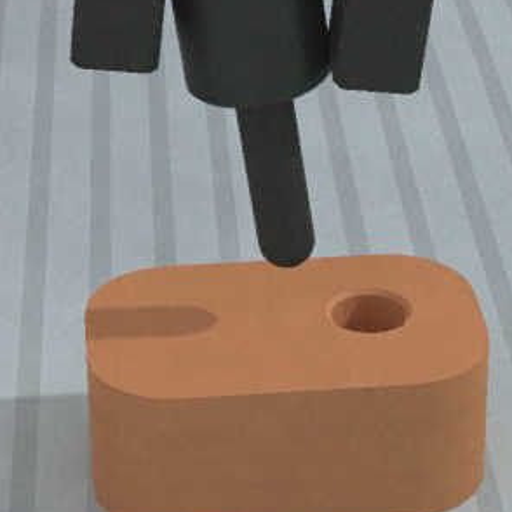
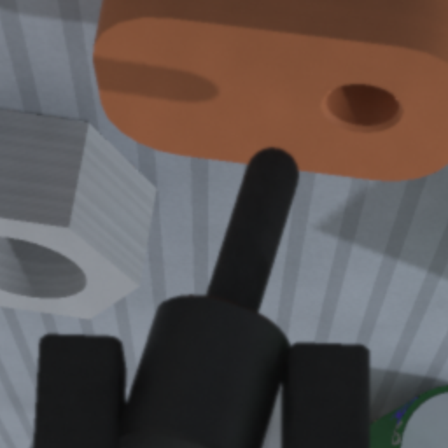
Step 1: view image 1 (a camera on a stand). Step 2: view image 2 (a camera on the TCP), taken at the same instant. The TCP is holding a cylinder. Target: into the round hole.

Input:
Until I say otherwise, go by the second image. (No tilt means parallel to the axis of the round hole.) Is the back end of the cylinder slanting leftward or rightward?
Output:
It slants leftward.
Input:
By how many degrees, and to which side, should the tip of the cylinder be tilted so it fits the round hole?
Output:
7.8° to the left
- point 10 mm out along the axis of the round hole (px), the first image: [370, 227]
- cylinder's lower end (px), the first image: [290, 263]
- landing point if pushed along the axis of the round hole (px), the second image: [286, 101]
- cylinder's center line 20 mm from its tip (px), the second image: [228, 315]
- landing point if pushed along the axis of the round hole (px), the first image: [290, 316]
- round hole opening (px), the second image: [361, 109]
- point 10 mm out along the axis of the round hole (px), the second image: [350, 191]
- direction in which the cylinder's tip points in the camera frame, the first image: [0.14, 0.89, 0.42]
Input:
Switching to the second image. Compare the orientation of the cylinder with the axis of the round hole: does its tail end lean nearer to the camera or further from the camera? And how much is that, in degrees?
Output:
1.3° nearer
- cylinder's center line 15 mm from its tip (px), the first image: [269, 135]
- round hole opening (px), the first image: [368, 310]
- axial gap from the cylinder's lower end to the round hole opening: 6 mm
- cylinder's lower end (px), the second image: [279, 152]
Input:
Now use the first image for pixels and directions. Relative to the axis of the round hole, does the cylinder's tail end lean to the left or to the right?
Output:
left
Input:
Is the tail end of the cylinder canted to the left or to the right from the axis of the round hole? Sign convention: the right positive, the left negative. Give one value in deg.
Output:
-7.9
